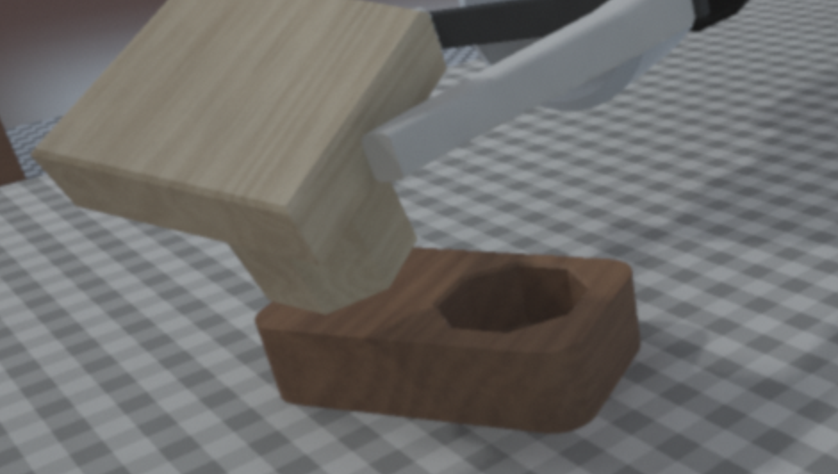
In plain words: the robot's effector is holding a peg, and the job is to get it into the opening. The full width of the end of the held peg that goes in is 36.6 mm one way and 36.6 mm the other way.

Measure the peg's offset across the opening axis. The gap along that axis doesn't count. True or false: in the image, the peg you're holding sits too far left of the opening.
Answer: True

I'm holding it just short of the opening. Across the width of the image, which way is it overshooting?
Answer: To the left.

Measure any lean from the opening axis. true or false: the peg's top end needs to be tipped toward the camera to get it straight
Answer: false

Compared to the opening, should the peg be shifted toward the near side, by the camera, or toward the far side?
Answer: Toward the far side, 8.0 mm.

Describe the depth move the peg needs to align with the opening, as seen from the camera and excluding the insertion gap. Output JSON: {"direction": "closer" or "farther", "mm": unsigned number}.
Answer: {"direction": "farther", "mm": 8.0}

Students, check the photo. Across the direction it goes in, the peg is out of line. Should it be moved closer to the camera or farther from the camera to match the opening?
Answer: Farther

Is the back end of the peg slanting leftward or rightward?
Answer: It slants leftward.

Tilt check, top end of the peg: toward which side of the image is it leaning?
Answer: Left

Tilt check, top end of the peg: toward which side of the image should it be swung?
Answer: Right
